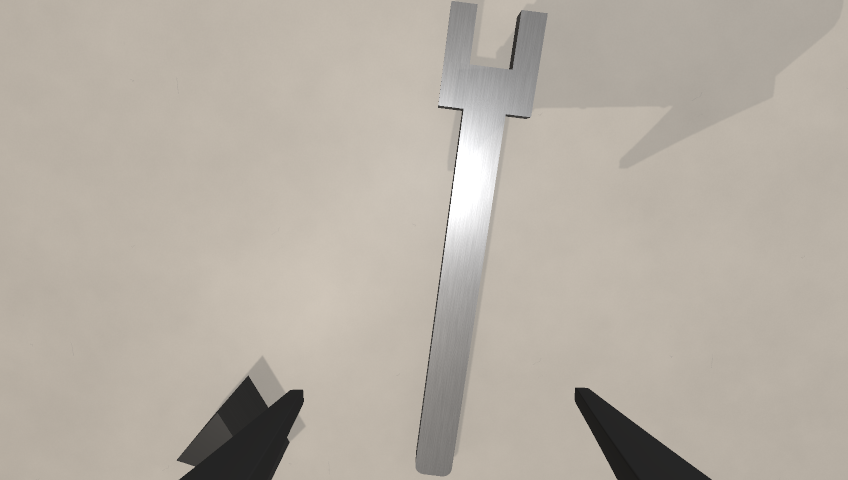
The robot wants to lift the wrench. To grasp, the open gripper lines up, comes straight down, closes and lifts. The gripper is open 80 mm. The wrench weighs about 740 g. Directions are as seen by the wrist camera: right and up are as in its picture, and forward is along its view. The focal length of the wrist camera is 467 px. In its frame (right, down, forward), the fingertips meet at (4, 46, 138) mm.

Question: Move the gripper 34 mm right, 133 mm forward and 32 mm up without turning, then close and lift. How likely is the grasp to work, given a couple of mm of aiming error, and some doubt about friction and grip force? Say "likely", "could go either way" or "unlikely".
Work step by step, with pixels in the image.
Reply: Open fingertips: (421, 263) and (559, 261)
Their height above the table: 7 mm
Way in: clear.
The fingers overlap it by 6 mm from their tips.
Width at the pads: 22 mm
Once gripped, the pads press on it head-on.
Weight: about 740 g
Center of mass: (465, 239), 14 mm horizontally from the middle of where it's gripped
The pads can hold that.
Answer: likely

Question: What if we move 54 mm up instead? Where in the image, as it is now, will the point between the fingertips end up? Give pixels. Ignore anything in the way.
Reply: (438, 211)

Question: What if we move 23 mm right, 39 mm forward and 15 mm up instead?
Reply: (496, 321)

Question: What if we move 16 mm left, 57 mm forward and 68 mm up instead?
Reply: (396, 185)

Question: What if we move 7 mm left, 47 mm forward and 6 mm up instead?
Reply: (417, 338)

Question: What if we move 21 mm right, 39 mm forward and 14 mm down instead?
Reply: (490, 397)

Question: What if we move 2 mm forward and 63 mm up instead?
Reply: (438, 183)
